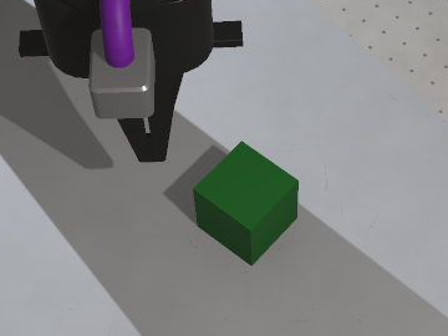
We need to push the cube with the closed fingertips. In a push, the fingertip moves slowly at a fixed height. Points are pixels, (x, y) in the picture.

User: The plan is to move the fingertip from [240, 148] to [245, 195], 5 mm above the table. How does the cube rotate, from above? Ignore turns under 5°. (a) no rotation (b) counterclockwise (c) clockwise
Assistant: a

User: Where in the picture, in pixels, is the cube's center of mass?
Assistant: [246, 204]

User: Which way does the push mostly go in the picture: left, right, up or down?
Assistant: down
